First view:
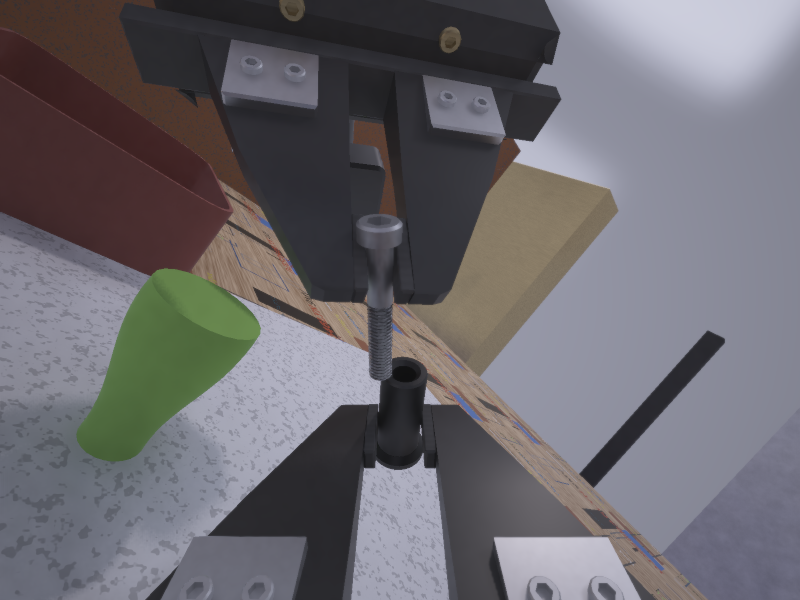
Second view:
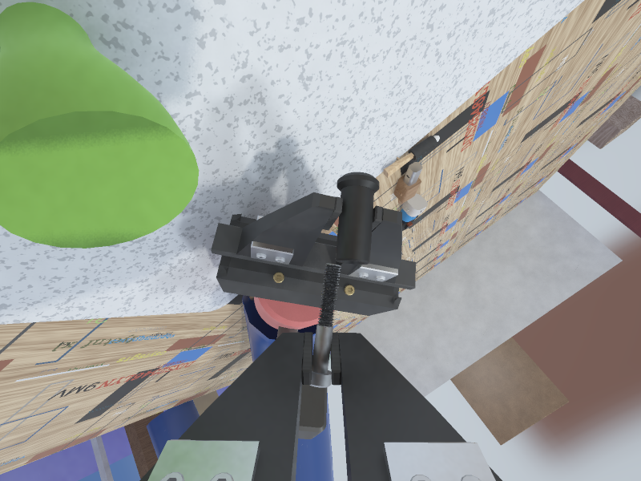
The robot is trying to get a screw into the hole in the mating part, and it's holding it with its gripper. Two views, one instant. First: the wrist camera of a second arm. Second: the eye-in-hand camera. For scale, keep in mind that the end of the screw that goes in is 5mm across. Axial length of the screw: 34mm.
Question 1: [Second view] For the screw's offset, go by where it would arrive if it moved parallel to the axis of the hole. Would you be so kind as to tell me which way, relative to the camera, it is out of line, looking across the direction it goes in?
Away from the camera

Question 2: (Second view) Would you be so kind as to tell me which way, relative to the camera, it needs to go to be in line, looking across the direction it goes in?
Toward the camera

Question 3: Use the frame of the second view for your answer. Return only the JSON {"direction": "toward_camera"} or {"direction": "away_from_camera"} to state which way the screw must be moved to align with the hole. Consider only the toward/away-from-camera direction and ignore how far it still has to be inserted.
{"direction": "toward_camera"}

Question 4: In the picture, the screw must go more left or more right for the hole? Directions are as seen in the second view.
More right

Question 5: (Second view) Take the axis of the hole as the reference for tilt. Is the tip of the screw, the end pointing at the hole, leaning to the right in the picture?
Yes

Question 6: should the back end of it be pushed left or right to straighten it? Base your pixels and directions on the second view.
right
